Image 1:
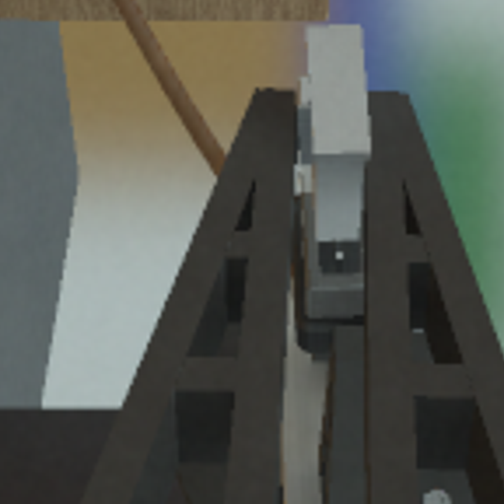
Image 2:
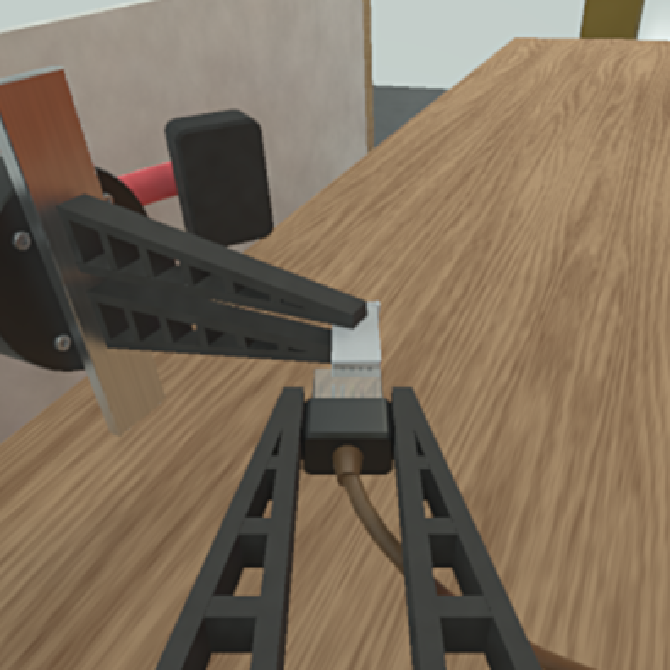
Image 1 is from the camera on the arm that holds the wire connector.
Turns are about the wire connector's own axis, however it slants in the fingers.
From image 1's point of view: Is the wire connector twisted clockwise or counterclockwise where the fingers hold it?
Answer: counterclockwise
